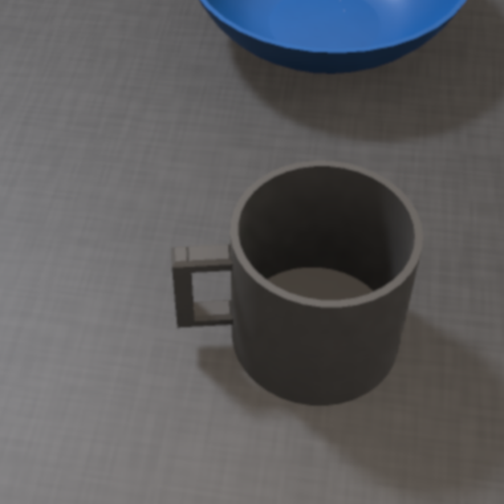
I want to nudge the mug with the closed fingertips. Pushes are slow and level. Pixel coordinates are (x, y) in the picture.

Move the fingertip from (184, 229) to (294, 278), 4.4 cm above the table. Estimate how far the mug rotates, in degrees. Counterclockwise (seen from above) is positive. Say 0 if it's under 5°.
0
